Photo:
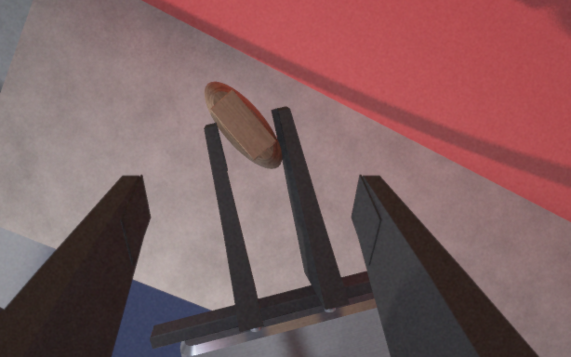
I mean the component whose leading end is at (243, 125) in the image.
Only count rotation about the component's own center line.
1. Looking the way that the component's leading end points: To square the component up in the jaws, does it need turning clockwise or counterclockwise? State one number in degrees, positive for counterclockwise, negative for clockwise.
+27.6
